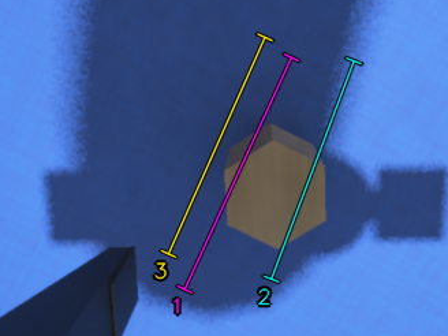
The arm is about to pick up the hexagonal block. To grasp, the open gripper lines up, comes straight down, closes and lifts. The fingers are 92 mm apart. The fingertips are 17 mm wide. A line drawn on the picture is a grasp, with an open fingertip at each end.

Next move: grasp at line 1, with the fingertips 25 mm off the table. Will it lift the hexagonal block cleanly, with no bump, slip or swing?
Yes.
